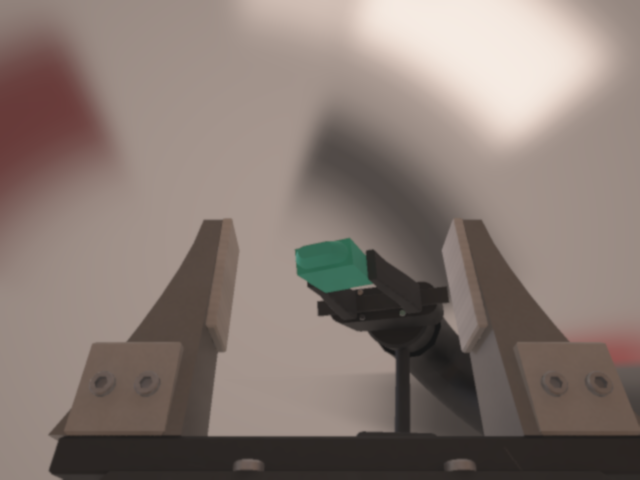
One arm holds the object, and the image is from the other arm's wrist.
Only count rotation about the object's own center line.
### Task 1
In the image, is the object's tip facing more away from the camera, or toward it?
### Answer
Toward
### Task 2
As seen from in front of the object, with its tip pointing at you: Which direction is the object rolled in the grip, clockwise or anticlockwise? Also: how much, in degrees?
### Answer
Anticlockwise, 3.1°
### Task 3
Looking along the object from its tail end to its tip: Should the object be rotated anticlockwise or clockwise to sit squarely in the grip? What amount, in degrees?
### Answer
Anticlockwise, 3.1°
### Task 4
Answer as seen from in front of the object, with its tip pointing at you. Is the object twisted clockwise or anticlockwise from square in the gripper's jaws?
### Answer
Anticlockwise
